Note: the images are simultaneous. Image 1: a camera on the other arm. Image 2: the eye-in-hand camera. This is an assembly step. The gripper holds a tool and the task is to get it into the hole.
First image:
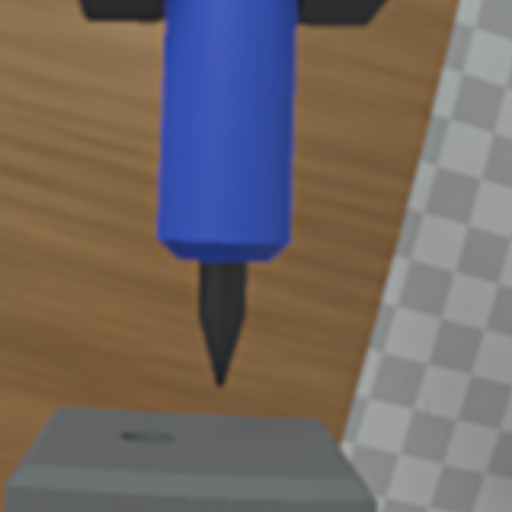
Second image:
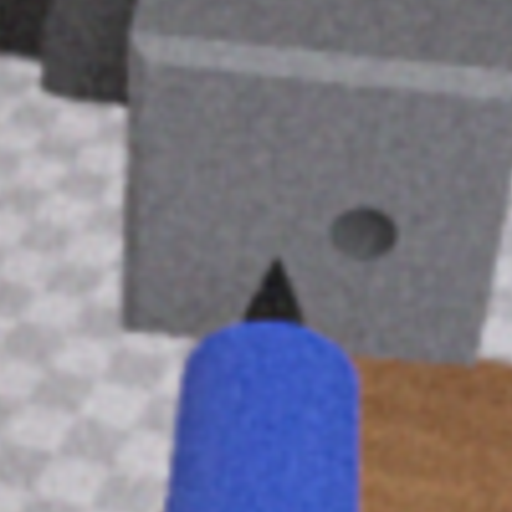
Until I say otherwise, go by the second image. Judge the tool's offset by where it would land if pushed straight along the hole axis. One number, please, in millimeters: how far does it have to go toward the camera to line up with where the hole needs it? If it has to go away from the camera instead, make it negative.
-1.1 mm
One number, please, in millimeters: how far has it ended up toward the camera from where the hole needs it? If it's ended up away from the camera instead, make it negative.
+1.1 mm
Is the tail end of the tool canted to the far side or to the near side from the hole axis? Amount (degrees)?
0°
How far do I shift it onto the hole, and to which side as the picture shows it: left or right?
7.1 mm to the right
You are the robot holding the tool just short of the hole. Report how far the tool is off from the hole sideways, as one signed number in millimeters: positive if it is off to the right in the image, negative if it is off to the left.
-7.1 mm
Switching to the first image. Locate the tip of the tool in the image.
(220, 387)
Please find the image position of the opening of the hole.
(147, 437)
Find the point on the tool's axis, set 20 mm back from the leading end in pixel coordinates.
(225, 190)
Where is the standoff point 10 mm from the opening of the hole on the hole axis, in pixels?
(151, 341)
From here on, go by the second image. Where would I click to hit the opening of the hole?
(364, 234)
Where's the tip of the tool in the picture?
(277, 261)
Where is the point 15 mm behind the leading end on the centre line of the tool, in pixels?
(268, 387)
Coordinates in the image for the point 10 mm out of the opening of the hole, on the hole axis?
(360, 312)
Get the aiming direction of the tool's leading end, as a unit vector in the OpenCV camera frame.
[0.01, -0.49, 0.87]
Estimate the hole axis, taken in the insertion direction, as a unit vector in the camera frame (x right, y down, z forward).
[0.03, -0.49, 0.87]
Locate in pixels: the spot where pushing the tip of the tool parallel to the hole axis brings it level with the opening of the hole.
(281, 218)
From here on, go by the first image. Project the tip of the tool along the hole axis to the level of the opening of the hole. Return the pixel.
(217, 442)
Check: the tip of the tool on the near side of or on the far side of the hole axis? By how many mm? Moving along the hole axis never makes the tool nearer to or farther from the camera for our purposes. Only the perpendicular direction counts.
0.8 mm to the near side
